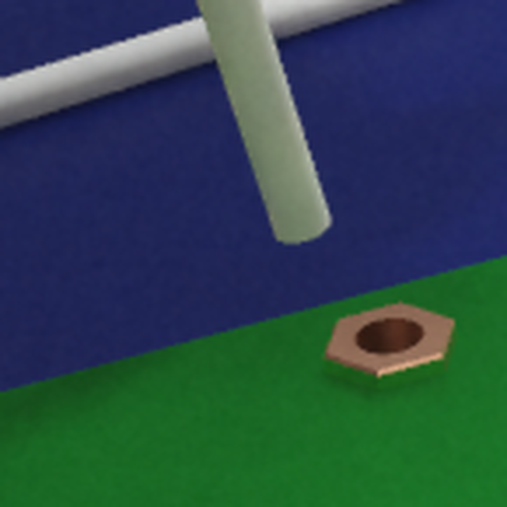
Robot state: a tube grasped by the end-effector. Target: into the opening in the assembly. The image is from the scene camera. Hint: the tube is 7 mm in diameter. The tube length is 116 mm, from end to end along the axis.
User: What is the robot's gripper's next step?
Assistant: Tilt the tube's top 9° right, pivoting on its bottom. Move the tube 8.6 mm right and 25.8 mm closer to the camera. Then push it straight in.
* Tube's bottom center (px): [302, 227]
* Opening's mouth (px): [389, 336]
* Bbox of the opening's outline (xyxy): [354, 318, 424, 354]
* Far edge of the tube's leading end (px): [301, 213]
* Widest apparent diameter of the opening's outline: 70 px
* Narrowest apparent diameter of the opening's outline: 35 px
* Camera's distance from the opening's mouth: 32.8 cm
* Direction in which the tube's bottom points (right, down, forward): [0.20, 0.85, 0.48]
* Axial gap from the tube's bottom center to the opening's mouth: 1.8 mm
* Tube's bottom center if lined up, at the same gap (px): [387, 322]
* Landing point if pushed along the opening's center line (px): [304, 240]
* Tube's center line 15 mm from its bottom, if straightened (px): [289, 118]
